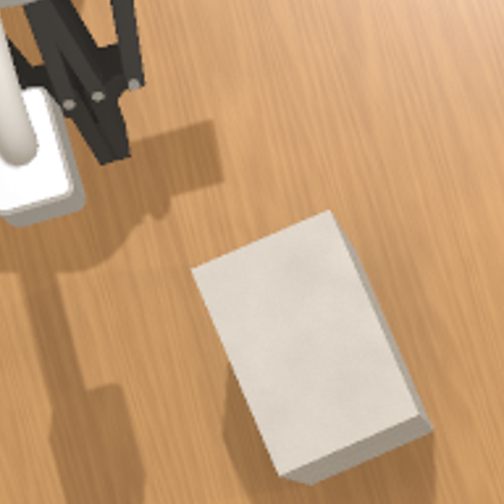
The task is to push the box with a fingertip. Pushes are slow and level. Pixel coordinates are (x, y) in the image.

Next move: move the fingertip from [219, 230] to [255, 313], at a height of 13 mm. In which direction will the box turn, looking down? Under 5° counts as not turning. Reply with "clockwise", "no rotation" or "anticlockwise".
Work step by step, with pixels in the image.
In the image, it goes mostly down.
The center of mass is at [319, 355]. Projected to the push's height, it's at [329, 363].
The push's line passes left of the center of mass.
Pushing down, left of the center of mass, turns it counterclockwise.
Answer: anticlockwise
